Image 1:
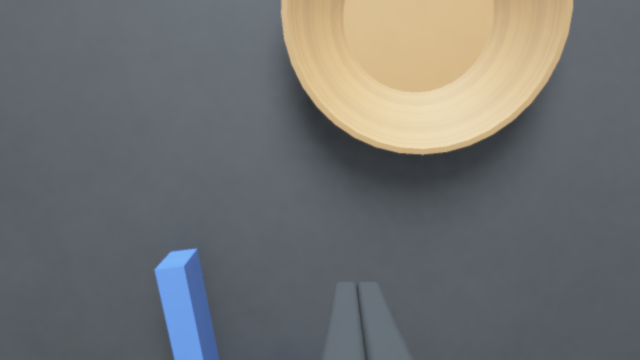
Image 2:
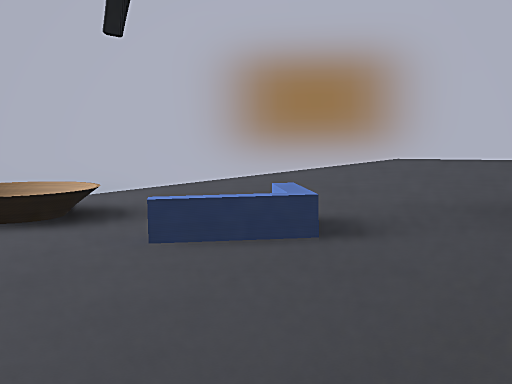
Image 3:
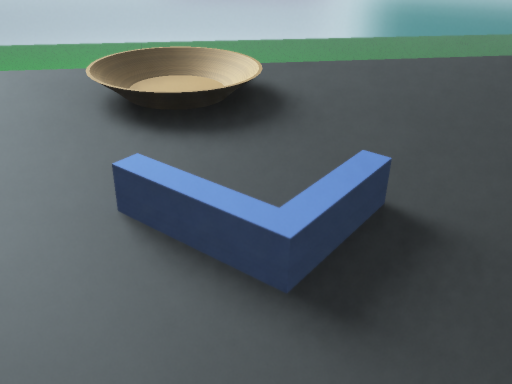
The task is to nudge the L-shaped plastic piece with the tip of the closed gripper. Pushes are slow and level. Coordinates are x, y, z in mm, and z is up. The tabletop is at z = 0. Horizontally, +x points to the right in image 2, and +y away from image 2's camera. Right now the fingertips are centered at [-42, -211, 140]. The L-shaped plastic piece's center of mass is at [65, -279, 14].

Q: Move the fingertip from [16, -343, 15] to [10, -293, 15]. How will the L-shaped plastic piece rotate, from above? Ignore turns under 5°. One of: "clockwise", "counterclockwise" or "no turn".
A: clockwise
